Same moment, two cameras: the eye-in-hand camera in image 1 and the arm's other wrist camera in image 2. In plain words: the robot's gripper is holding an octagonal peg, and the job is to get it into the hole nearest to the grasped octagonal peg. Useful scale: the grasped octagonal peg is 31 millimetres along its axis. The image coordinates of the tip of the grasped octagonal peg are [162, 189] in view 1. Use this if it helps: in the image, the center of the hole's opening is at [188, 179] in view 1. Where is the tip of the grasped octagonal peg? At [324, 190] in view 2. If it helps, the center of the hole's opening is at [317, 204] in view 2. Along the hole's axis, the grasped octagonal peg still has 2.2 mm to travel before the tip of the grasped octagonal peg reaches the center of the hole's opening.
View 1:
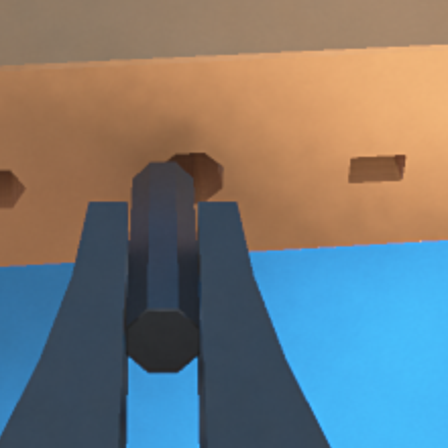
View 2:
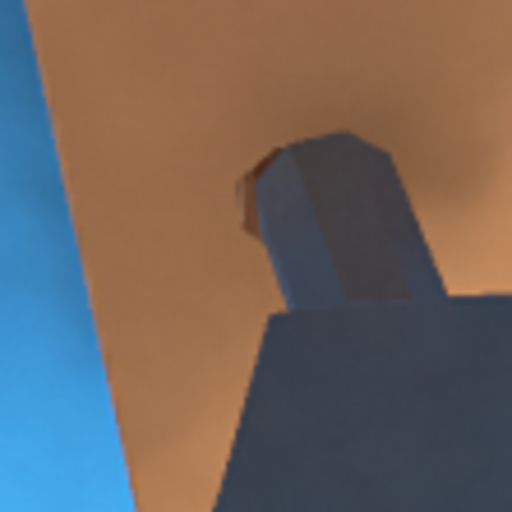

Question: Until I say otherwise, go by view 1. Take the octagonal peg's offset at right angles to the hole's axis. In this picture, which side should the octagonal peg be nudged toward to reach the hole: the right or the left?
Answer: It should be nudged toward the right.

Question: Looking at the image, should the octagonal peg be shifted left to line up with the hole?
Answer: No

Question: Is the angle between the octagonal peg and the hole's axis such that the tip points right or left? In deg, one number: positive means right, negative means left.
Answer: 3

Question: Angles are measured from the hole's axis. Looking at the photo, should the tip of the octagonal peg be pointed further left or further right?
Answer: It should be pointed further left.

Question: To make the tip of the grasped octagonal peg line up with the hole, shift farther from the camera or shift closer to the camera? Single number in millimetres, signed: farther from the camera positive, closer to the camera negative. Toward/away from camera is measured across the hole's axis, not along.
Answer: 1.2

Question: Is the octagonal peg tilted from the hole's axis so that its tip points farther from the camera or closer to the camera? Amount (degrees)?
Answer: 17° farther

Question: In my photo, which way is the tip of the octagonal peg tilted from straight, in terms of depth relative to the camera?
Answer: Away from the camera
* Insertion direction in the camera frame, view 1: [-0.10, -0.62, 0.78]
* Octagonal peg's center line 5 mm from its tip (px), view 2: [348, 255]
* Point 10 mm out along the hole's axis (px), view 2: [304, 360]
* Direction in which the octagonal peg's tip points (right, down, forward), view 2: [-0.25, -0.55, 0.79]
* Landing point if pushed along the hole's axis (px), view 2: [326, 156]
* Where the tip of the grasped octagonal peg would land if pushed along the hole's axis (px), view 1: [160, 175]
